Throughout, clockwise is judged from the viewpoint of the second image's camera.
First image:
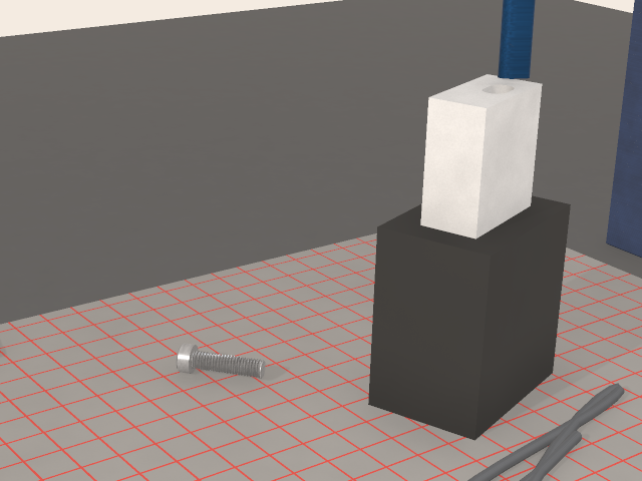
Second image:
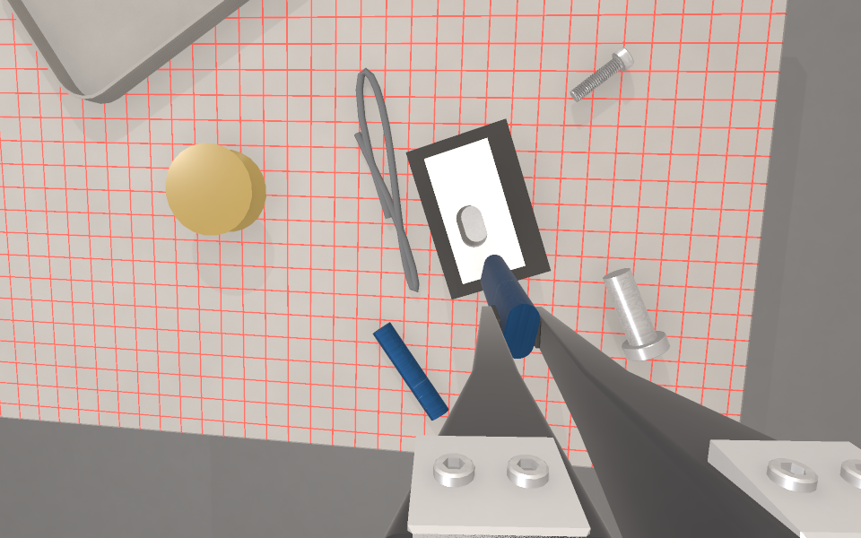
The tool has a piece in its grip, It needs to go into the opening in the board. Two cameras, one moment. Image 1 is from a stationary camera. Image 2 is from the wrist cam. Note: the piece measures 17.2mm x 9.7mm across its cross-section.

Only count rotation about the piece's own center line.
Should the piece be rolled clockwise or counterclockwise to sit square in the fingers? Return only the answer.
counterclockwise

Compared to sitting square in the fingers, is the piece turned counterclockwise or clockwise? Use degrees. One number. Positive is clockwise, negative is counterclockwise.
+11

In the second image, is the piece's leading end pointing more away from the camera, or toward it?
away
